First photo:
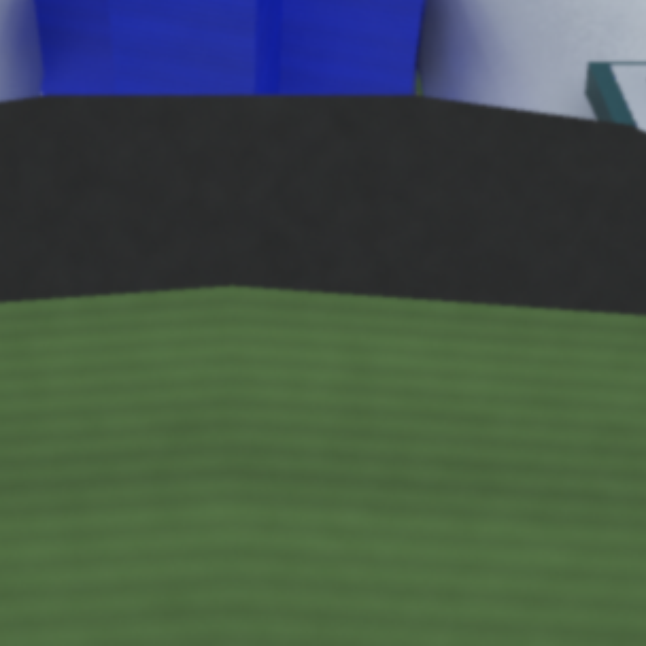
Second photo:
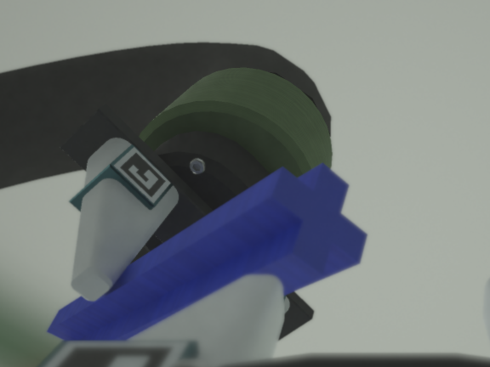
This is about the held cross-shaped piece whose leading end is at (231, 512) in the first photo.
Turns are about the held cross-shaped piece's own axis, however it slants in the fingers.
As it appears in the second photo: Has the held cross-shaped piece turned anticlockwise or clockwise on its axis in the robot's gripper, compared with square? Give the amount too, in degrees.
13 degrees anticlockwise
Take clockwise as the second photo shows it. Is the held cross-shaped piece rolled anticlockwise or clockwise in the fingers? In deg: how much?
13 degrees anticlockwise
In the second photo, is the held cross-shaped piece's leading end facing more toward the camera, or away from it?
Toward
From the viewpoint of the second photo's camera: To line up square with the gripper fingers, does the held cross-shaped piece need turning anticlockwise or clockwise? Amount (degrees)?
13 degrees clockwise
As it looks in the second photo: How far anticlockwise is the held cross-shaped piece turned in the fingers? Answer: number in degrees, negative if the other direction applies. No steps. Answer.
+13
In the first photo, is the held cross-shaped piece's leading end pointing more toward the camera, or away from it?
Away
